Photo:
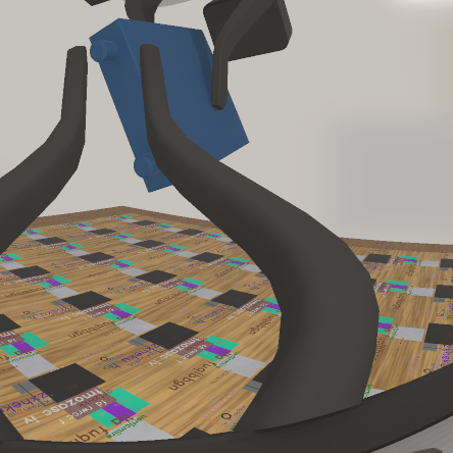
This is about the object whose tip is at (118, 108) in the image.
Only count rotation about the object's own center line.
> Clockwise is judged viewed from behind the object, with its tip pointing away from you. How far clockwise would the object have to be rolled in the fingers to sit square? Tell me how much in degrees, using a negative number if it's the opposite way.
-16

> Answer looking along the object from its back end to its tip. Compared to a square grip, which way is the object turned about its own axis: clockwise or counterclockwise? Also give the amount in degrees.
16 deg clockwise

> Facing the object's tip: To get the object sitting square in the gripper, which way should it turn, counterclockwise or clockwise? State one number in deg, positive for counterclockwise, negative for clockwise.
-16
